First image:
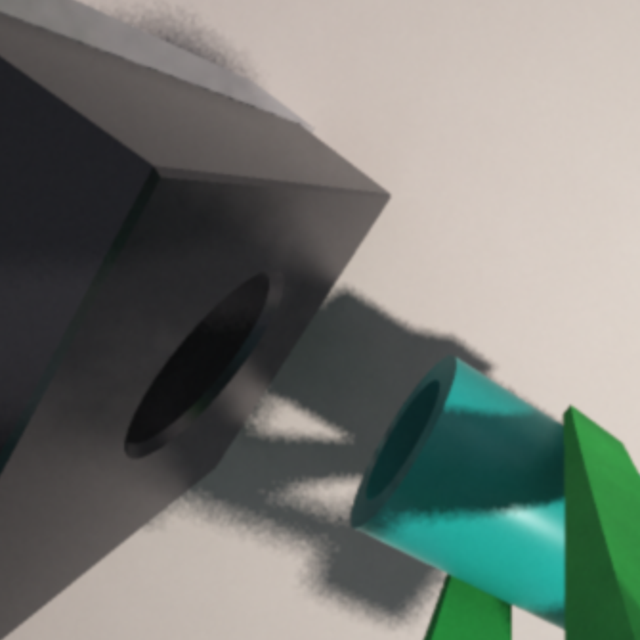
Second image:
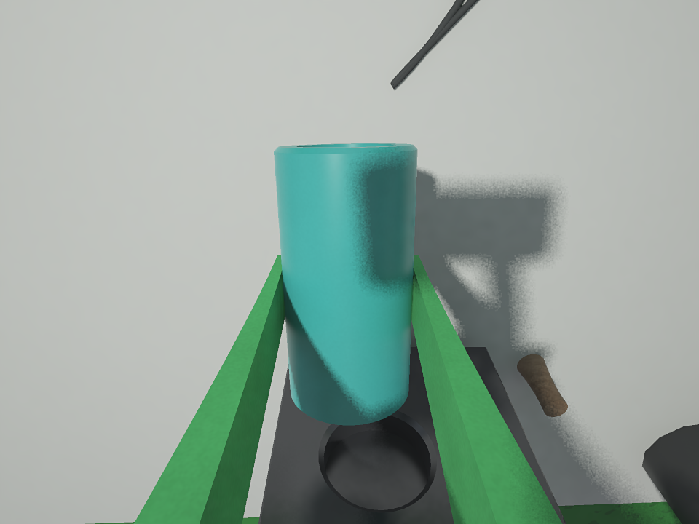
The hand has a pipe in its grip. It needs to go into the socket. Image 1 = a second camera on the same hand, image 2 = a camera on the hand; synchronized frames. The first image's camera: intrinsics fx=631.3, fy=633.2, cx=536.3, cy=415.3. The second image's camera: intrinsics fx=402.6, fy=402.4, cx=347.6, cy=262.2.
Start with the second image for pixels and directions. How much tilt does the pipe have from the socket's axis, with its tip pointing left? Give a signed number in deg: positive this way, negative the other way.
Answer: -1
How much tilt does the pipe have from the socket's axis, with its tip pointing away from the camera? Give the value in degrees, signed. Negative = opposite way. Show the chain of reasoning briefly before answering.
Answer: If it were straight, the pipe would be seen about 45° from end-on
It's seen about 55° from end-on
Its rear end leans 55 - 45 = 10° farther from the camera, so its tip points closer to the camera
=> -10
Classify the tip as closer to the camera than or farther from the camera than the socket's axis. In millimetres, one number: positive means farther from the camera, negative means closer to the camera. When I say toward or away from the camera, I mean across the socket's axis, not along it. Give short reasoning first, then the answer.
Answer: The second image: tip at (349, 384), socket at (377, 452)
The first image: tip at (402, 438), socket at (211, 363)
Let g be the gap along the axis, d the offset away from the second image's camera, and s the offset to the right in the second image
s ≈ -10.5 mm
In the second image it looks 19.5 mm out along the axis: 0.59 g + 0.8 d + 0.04 s = 19.5
In the first image it looks 35.3 mm out along the axis: 0.97 g + 0.22 d + 0.09 s = 35.3
Solving: g = 38.1 mm, d = -3.2 mm
=> -3.2
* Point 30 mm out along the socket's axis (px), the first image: (342, 450)
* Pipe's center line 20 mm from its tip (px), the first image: (484, 484)
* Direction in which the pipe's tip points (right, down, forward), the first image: [-0.79, -0.50, -0.36]
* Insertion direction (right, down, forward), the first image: [-0.80, -0.57, -0.19]
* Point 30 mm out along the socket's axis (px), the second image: (380, 396)
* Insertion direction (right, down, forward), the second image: [0.00, 0.88, 0.48]
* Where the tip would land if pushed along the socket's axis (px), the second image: (349, 459)
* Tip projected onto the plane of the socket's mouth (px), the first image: (231, 322)
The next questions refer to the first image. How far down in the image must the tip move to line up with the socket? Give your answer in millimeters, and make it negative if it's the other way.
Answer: 8.5
